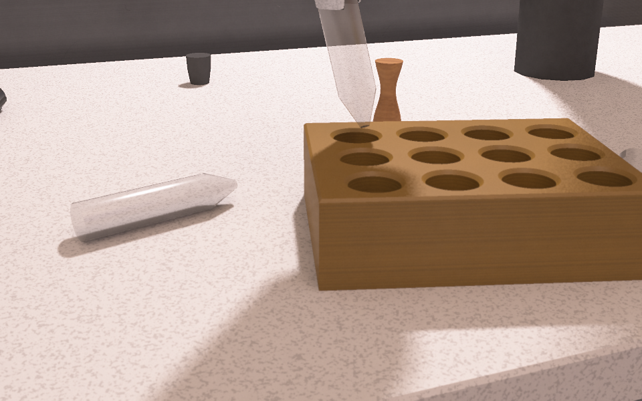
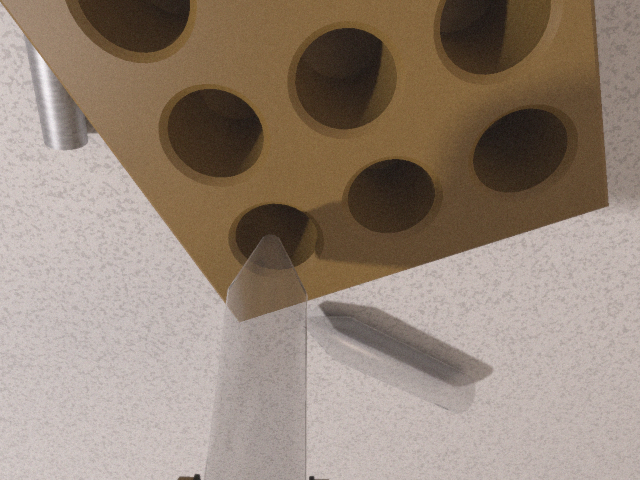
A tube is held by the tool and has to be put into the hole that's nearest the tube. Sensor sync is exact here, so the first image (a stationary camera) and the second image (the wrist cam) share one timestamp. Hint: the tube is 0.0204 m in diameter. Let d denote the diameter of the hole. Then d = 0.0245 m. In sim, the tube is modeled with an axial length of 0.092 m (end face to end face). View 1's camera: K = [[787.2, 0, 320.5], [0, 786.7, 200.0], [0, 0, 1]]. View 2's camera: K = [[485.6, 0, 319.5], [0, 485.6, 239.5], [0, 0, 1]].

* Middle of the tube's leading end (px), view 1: (364, 126)
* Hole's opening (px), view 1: (356, 135)
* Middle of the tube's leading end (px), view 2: (271, 240)
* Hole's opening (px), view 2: (276, 242)
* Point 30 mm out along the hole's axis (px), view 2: (269, 315)
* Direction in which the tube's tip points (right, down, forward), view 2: [-0.01, -0.78, 0.63]
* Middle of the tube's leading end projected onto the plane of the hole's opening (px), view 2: (272, 229)
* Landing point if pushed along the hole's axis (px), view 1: (364, 135)
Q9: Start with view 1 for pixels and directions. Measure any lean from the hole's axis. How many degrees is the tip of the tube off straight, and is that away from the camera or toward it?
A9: 4°, toward the camera
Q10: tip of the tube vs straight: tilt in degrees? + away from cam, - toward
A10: -4°
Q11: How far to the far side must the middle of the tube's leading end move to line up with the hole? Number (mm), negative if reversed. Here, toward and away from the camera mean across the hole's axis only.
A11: 0.3
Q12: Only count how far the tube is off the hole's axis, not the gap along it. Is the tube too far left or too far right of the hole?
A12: right
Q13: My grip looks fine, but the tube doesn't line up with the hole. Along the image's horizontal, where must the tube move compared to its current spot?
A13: To the left of it.
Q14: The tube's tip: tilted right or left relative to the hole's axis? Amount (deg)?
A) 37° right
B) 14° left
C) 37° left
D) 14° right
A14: D
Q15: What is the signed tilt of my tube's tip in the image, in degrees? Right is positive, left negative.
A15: 14°
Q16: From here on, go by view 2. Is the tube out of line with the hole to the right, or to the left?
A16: left
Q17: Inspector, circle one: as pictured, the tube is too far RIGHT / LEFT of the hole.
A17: Left
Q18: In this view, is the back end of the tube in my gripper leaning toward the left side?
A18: No
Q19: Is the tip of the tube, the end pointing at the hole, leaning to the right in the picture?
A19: No
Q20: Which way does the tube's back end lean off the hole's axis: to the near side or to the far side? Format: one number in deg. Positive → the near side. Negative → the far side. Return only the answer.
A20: -14
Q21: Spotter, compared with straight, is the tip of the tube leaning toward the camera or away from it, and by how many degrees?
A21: Toward the camera, 14°
